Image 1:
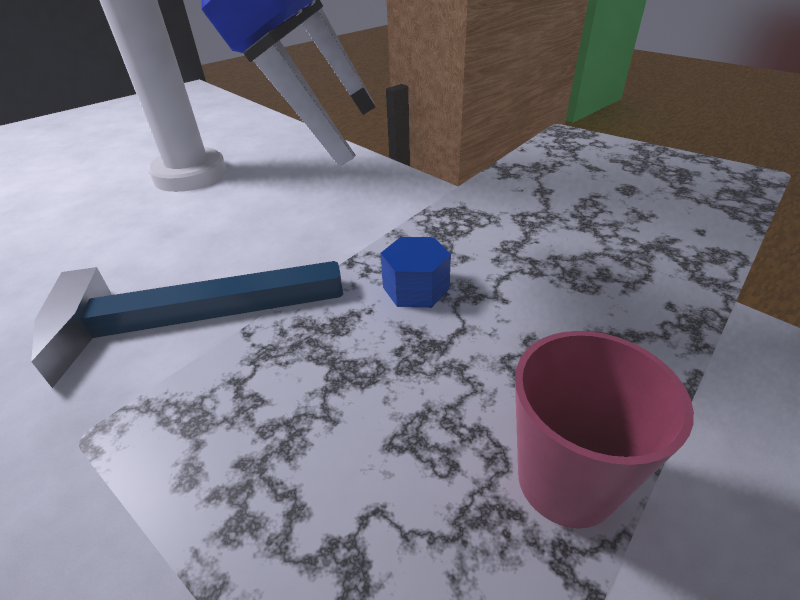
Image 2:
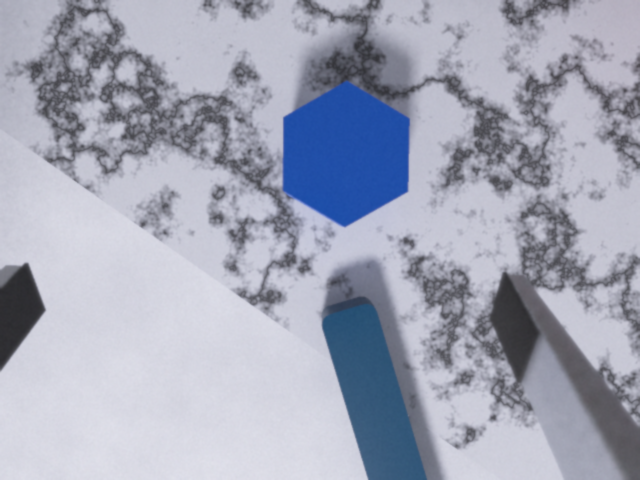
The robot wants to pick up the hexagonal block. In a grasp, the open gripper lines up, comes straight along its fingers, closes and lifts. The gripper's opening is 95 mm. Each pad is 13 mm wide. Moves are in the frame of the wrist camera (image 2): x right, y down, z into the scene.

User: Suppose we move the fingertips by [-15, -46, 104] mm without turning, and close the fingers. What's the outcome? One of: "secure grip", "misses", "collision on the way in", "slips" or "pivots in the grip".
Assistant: collision on the way in
